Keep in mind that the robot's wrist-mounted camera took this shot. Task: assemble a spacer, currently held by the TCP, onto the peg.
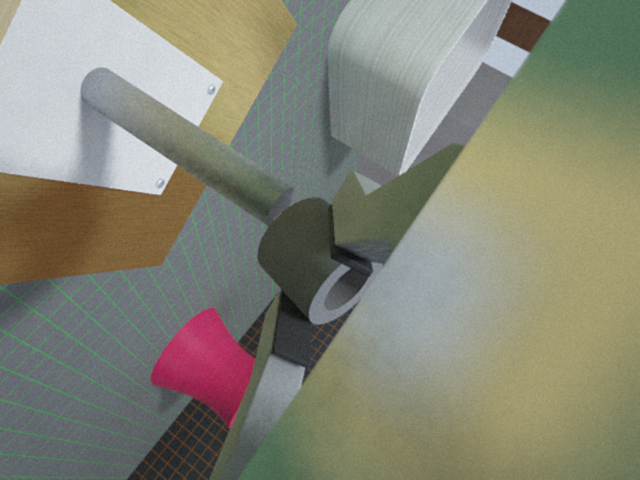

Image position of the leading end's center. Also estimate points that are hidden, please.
x=295, y=235

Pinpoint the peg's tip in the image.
x=280, y=207

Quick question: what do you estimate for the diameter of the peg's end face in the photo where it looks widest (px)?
46

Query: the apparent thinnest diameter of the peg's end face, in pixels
14

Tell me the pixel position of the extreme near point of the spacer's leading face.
x=273, y=219

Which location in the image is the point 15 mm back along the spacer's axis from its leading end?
x=330, y=270

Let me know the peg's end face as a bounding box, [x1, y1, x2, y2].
[266, 187, 294, 226]

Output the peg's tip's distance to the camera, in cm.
12.4 cm

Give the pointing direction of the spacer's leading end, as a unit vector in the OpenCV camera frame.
[-0.64, -0.60, 0.48]

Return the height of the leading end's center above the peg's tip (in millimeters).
7.2

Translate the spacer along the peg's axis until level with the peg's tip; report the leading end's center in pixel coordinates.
x=273, y=220

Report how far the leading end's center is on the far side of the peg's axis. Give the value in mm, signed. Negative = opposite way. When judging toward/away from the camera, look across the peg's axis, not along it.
1.8

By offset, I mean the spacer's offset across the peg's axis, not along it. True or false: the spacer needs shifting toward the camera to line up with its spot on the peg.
True

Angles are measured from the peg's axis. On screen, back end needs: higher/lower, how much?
Higher, 8.8°

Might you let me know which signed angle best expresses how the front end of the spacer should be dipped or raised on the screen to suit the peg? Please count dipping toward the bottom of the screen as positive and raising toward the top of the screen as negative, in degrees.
+8.8°

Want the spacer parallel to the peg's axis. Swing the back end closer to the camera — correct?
no

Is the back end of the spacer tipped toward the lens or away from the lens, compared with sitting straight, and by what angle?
Toward the lens, 17.5°
